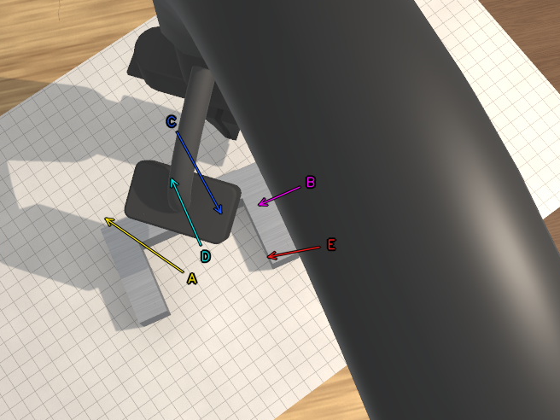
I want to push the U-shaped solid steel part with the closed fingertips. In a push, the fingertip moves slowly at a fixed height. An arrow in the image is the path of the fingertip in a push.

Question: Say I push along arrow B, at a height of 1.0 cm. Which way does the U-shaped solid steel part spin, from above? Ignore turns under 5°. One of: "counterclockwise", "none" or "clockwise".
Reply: none
